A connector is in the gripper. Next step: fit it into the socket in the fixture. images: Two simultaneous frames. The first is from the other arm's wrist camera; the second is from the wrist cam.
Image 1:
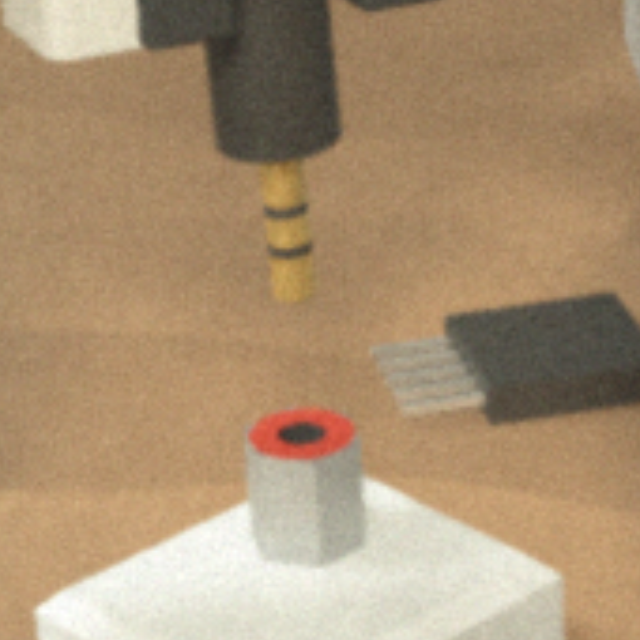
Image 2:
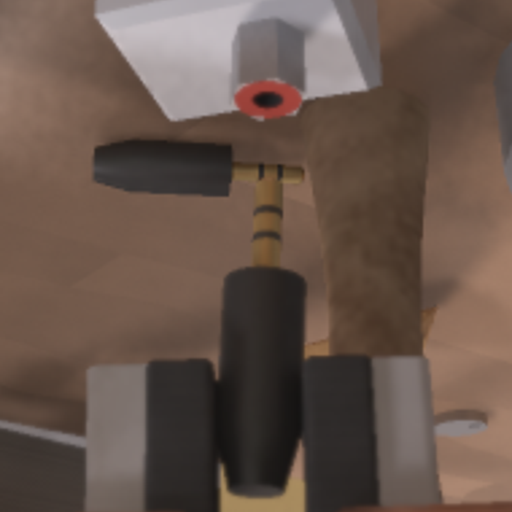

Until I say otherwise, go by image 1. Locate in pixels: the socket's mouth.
(301, 434)

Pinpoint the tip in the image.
(295, 297)

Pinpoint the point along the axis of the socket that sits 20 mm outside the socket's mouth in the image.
(288, 212)

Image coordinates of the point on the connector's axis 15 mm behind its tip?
(277, 126)

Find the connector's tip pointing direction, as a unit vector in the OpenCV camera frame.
[0.09, 0.92, 0.39]

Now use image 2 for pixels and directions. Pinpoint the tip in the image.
(269, 182)

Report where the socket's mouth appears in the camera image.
(267, 99)

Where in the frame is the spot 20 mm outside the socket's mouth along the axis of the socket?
(268, 236)

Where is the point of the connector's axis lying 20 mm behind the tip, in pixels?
(263, 329)

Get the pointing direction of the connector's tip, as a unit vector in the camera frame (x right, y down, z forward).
[0.04, -0.94, 0.34]

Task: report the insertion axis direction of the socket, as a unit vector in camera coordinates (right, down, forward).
[0.00, -0.94, 0.33]

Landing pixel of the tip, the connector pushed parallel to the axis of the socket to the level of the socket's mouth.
(269, 99)

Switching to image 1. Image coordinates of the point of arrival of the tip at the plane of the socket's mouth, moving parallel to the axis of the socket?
(303, 433)

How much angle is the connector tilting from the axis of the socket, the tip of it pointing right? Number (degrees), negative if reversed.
2

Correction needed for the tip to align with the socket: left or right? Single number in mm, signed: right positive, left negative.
0
